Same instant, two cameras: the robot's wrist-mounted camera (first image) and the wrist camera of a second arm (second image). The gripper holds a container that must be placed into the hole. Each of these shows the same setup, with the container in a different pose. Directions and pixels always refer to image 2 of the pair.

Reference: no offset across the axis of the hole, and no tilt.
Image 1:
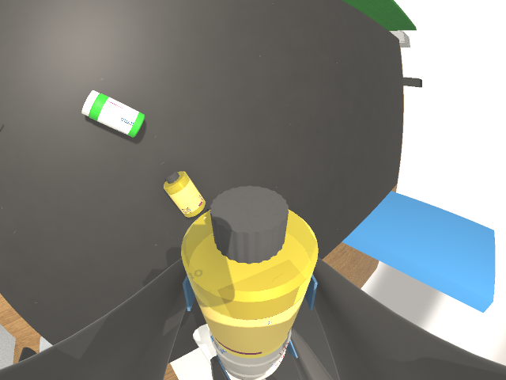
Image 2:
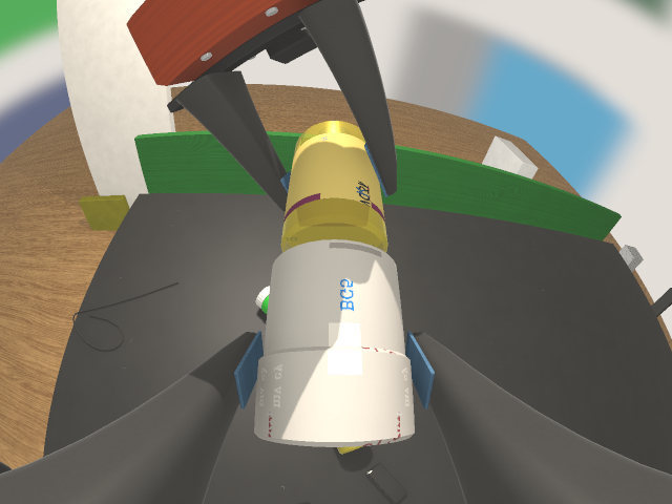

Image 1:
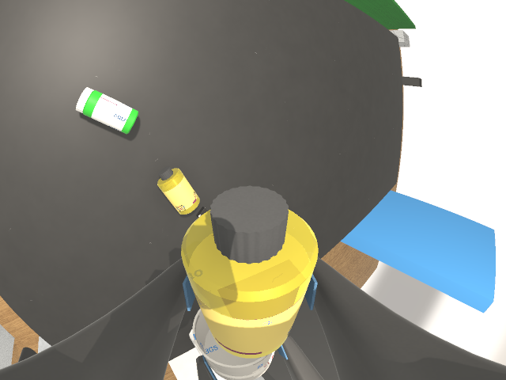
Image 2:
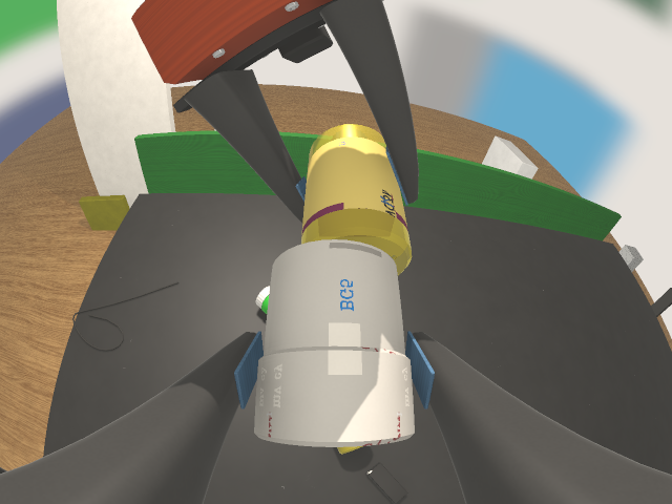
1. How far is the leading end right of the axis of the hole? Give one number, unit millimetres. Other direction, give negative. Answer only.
8.8

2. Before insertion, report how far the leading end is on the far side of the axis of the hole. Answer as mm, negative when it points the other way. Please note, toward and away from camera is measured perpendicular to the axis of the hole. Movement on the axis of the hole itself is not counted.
-1.8

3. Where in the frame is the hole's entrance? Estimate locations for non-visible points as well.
(334, 275)

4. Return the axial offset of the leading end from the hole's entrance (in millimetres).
3.4

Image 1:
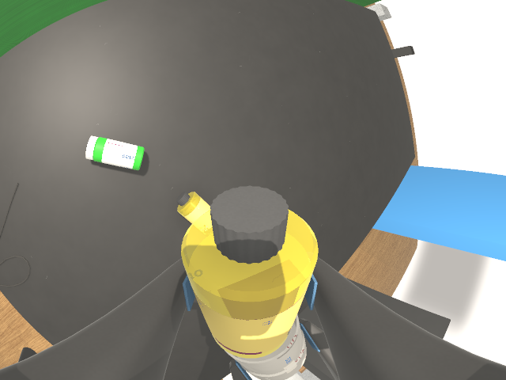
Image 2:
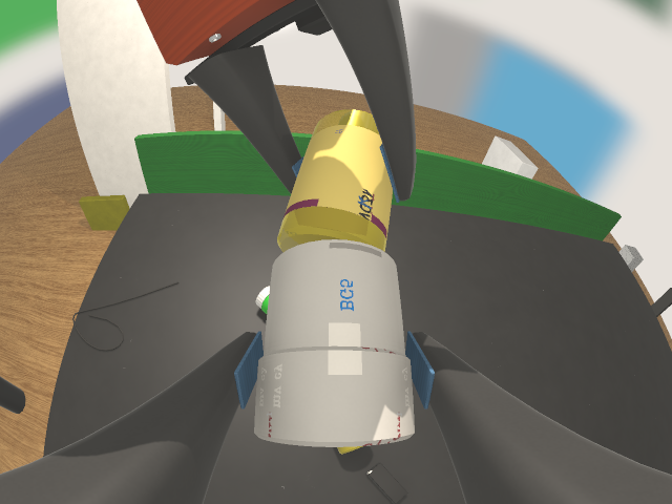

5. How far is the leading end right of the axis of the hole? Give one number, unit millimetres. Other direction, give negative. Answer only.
-2.4

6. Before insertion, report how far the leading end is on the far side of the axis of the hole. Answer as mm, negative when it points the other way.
-0.4

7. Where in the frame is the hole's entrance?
(334, 275)

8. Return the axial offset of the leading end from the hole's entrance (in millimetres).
8.0

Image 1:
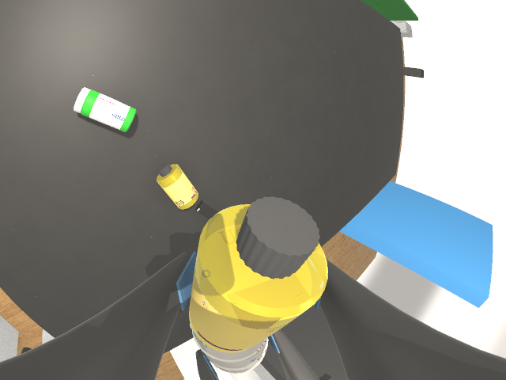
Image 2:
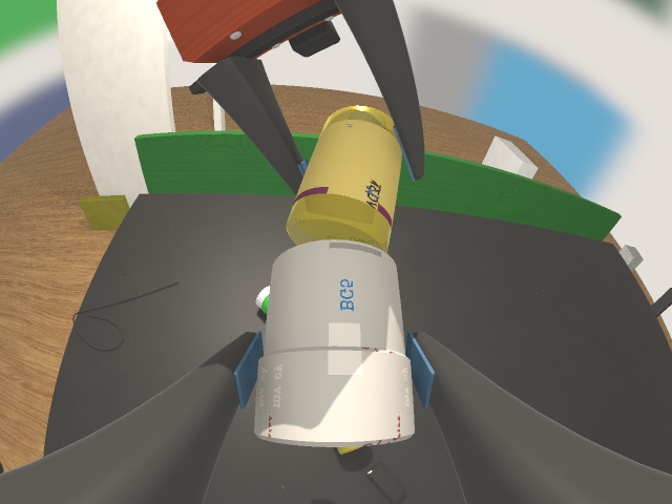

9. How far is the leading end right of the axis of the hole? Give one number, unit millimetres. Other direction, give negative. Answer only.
0.3

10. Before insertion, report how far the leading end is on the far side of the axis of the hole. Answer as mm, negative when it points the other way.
0.5

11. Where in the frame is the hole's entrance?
(334, 275)

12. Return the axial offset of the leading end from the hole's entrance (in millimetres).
15.2
